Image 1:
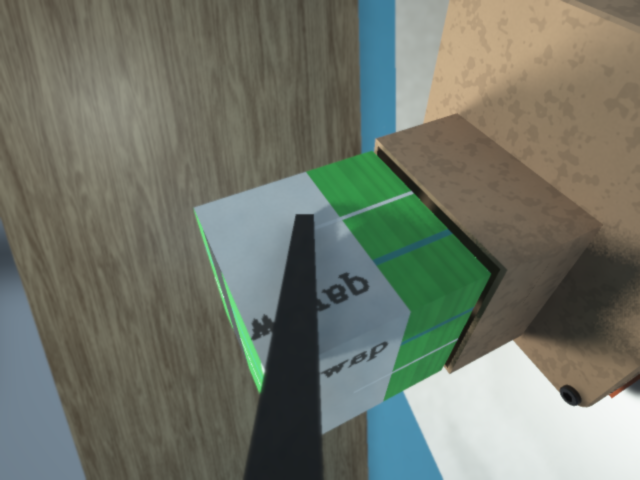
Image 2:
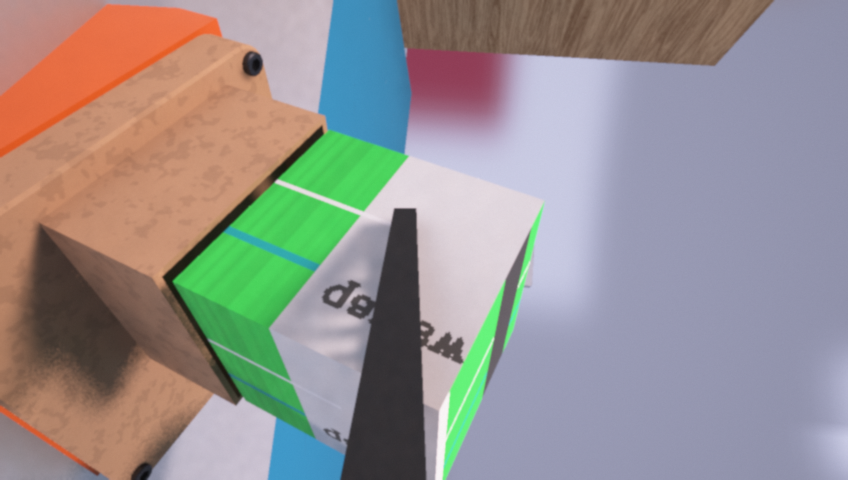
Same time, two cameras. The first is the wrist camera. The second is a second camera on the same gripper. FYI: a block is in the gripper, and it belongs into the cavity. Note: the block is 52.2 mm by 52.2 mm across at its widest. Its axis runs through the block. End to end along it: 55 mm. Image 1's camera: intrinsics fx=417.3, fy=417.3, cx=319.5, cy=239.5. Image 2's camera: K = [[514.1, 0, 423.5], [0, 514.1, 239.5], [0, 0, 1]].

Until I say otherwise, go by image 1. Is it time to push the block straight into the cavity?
Yes. It's lined up and straight, so slide it straight in.
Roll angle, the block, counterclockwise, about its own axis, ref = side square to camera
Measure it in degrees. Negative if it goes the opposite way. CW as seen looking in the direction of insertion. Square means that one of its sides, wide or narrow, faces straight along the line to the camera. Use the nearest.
30.0
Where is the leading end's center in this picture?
(408, 263)
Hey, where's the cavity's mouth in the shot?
(413, 260)
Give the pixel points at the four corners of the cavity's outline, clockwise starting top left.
(377, 145), (500, 269), (447, 368), (364, 255)
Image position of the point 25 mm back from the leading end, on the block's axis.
(338, 293)
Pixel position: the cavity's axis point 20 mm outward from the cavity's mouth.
(359, 283)
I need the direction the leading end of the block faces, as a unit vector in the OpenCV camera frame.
[0.89, -0.34, 0.30]
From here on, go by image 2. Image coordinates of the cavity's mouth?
(279, 265)
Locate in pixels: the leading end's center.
(285, 269)
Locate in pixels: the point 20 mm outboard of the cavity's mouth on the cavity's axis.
(345, 294)
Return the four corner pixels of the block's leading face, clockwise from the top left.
(172, 281), (328, 129), (351, 262), (245, 400)
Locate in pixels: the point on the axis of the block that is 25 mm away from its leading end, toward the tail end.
(370, 306)
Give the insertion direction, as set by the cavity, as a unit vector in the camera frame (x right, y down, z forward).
[-0.89, -0.34, 0.30]
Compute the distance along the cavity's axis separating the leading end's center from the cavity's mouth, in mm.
2 mm
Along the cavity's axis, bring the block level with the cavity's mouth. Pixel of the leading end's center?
(278, 266)
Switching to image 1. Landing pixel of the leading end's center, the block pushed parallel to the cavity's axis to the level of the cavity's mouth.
(414, 261)
